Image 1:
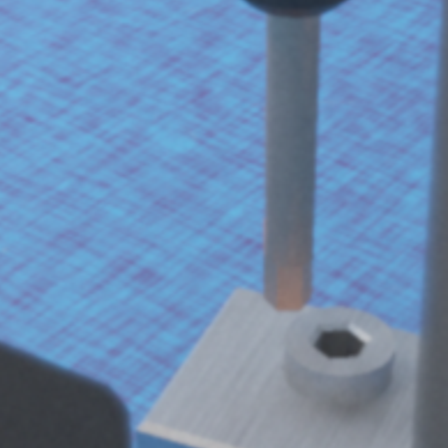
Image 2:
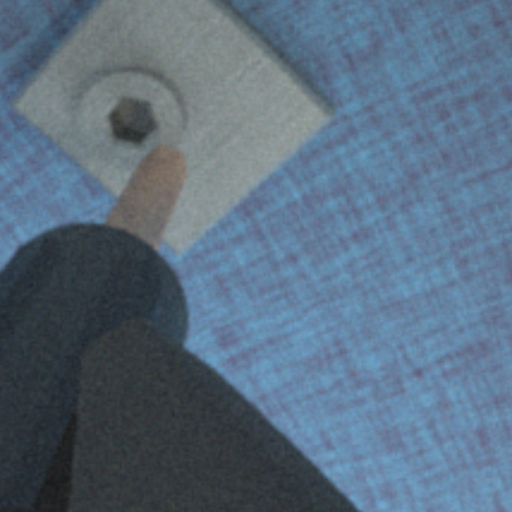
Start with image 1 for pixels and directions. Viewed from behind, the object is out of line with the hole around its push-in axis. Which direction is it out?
Clockwise

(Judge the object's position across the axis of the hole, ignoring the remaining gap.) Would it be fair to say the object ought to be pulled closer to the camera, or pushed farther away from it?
pulled

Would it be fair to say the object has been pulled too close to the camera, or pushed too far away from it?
pushed

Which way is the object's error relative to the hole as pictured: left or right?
Left

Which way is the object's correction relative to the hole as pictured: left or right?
Right

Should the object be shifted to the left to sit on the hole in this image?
No
